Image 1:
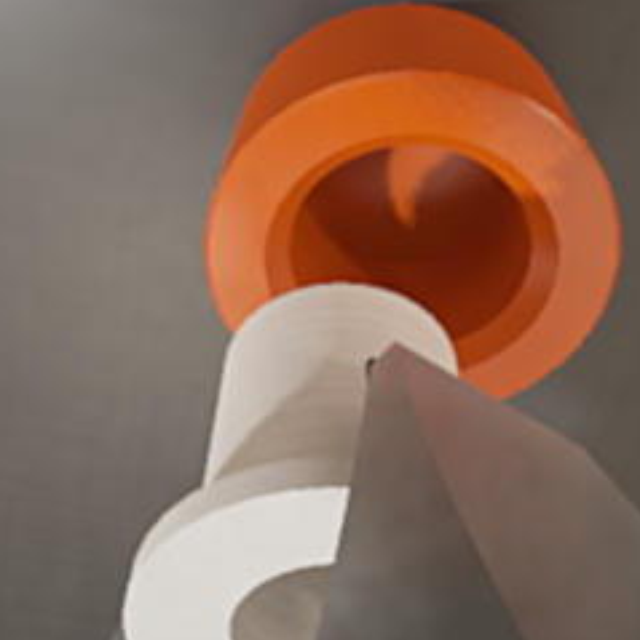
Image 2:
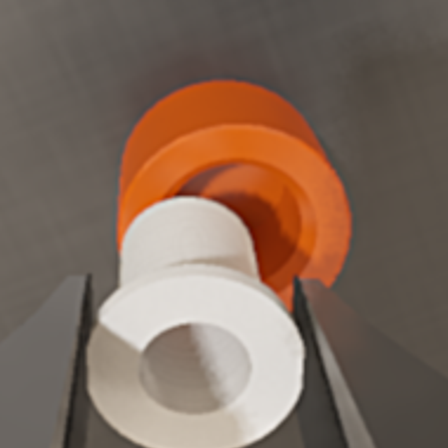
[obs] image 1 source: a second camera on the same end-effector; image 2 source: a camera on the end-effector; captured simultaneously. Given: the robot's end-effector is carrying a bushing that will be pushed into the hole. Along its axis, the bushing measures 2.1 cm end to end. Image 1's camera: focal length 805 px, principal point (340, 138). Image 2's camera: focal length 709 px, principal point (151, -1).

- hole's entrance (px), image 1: (410, 265)
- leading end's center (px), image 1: (340, 375)
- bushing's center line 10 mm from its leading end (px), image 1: (340, 480)
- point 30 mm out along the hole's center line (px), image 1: (441, 593)
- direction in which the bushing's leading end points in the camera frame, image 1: [0.00, -0.47, 0.88]
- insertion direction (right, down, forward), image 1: [0.03, -0.43, 0.90]
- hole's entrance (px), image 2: (234, 234)
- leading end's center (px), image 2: (186, 255)
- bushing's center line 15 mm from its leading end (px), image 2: (192, 333)
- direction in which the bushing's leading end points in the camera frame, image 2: [0.01, -0.28, 0.96]
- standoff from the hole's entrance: 7.8 mm
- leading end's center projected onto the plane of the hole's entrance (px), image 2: (183, 225)
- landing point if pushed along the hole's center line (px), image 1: (342, 314)
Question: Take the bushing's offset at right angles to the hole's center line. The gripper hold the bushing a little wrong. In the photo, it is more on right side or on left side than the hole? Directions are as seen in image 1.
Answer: Left side
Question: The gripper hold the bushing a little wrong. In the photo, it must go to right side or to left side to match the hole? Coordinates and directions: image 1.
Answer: Right side
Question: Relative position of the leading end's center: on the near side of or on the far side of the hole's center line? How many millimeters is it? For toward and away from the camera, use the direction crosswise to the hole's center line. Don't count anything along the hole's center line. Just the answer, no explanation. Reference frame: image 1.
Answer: far side, 5.1 mm
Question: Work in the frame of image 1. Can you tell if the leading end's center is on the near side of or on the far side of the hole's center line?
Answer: far side
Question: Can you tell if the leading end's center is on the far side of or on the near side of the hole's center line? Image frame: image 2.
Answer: near side
